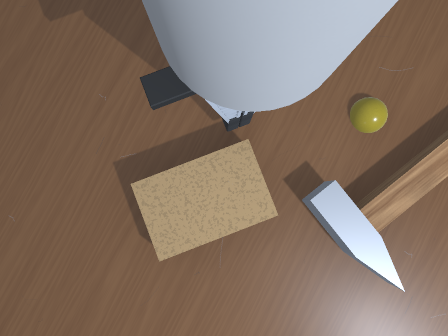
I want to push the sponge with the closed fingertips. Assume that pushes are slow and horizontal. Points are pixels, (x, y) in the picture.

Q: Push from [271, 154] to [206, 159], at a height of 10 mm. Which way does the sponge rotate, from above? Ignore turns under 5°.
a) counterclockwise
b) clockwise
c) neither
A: a
